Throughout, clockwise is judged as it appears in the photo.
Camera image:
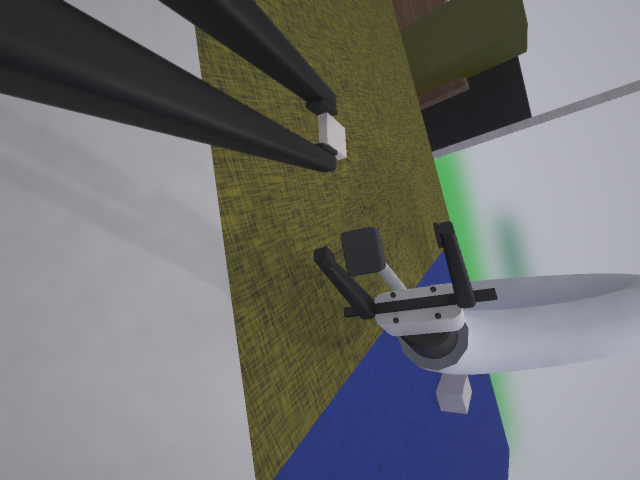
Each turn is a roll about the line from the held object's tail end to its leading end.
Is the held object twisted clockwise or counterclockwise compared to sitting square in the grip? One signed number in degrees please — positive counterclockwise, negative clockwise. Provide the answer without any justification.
7
